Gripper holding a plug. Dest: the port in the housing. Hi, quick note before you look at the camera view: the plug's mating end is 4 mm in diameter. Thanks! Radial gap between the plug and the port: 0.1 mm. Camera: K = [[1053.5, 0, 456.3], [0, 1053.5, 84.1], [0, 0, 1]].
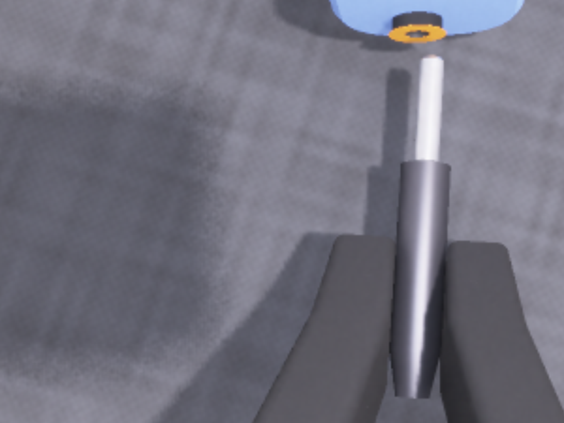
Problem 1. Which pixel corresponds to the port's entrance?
[417, 33]

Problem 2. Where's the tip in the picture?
[432, 57]

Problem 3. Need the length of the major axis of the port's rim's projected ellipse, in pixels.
25 px

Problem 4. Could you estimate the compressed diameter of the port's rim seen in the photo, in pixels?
7 px

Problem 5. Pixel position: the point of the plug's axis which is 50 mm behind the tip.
[413, 370]

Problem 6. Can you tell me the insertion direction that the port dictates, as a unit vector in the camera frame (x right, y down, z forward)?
[-0.04, -0.97, 0.25]

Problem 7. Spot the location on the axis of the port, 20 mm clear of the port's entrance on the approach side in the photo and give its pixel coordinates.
[421, 152]

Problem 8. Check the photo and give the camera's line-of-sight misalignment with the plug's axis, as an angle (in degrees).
74°

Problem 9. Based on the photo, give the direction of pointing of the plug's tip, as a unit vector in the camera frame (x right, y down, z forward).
[0.05, -0.97, 0.25]

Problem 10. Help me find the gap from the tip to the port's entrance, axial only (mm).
4 mm

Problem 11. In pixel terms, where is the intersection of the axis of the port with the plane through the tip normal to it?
[418, 59]

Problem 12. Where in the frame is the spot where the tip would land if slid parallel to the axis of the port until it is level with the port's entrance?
[431, 32]

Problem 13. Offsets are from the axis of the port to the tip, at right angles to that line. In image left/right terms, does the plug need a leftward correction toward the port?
Yes

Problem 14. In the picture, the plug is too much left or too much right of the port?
Too much right

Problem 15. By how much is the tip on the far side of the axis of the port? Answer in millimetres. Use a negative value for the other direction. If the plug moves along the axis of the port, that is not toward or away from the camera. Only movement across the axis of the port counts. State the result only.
0

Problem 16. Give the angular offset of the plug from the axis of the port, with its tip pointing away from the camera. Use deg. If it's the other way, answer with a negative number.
0
